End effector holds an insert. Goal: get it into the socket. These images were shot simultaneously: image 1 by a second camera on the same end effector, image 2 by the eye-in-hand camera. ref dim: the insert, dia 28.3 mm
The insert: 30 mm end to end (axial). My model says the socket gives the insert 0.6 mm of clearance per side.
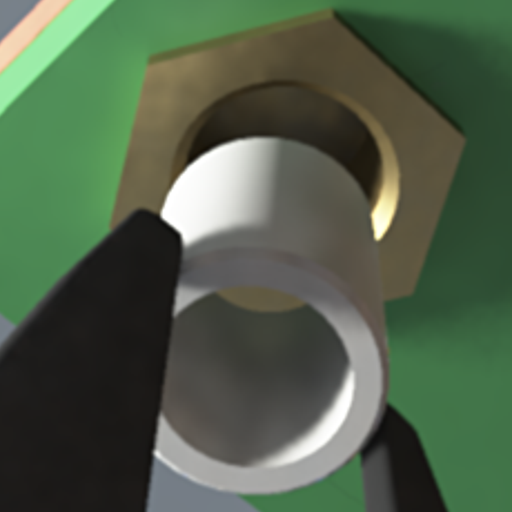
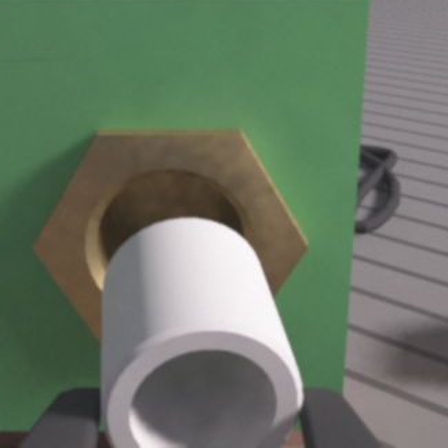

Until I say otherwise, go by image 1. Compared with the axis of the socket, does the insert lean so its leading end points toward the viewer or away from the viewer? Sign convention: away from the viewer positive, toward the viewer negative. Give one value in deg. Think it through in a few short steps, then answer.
If it were straight, the insert would be seen about 34° from end-on
It's seen about 27° from end-on
Its rear end leans 34 - 27 = 7° toward the viewer, so its leading end points away from the viewer
Answer: 7
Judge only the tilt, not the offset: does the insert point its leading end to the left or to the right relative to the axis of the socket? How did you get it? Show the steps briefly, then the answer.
Leading end at (267, 240)
20 mm back along its center line: (257, 325)
If it were straight, that would be at (266, 343)
The difference has a component of 9.0 px to the left
At about 8.95 px/mm, that's 9.0 / 8.95 = 1.0 mm
Its rear end leans asin(1.0 / 20) = 3° that way, so its leading end points to the right
Answer: right
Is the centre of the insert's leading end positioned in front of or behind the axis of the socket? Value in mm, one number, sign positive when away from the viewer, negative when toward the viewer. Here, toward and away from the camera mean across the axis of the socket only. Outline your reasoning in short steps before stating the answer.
Image 1: leading end at (267, 240), socket at (284, 184)
Image 2: leading end at (183, 290), socket at (170, 248)
Let g be the gap along the axis, d the offset away from image 1's camera, and s the offset to the right in image 1
s ≈ -2.4 mm
In image 1 it looks 7.0 mm out along the axis: 0.51 g + 0.86 d + 0.01 s = 7.0
In image 2 it looks 7.1 mm out along the axis: 0.47 g - 0.58 d + 0.67 s = 7.1
Solving: g = 16.5 mm, d = -1.6 mm
Answer: -1.6
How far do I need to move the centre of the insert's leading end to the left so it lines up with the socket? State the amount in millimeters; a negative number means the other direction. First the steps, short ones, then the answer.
Leading end at (267, 240), socket at (284, 184)
Gap along the axis ≈ 16.5 mm
Pushed straight in, it lands at (268, 174)
Its miss has a component of 16.2 px to the left
Scale that way ≈ 6.84 px/mm
Offset = 16.2 / 6.84 = 2.4 mm
Answer: -2.4
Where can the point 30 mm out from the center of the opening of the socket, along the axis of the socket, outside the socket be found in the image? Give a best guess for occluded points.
(287, 318)
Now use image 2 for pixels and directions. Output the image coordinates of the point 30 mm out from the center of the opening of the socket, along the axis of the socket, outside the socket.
(163, 337)
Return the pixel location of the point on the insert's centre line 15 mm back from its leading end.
(192, 343)
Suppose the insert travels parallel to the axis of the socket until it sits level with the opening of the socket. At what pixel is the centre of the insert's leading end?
(185, 246)
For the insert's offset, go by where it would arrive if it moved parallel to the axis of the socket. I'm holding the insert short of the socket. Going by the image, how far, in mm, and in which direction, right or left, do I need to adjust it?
2.8 mm, left
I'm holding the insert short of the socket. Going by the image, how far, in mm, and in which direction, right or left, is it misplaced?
2.8 mm, right
